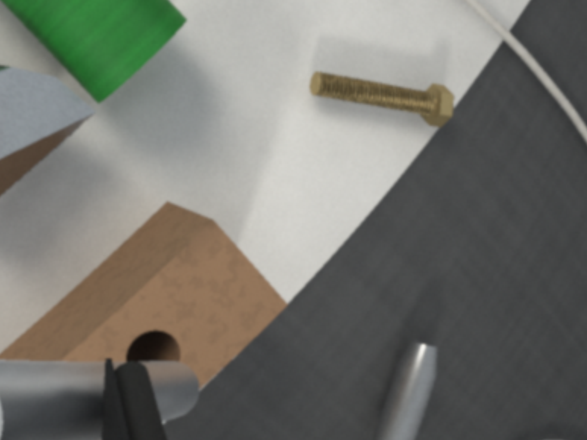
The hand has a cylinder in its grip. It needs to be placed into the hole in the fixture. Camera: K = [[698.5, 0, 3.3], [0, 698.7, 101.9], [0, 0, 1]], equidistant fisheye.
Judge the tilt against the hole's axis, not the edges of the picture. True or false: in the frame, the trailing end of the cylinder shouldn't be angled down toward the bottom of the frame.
False
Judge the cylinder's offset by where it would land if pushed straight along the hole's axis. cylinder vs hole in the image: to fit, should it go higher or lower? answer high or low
high
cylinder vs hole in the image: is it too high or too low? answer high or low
low
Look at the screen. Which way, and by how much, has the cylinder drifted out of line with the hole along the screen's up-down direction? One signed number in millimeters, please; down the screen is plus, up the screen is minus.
+1.1 mm
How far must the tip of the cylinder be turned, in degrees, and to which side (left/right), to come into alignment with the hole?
27 degrees, left
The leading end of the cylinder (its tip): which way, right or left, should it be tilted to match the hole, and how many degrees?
Left, 27°
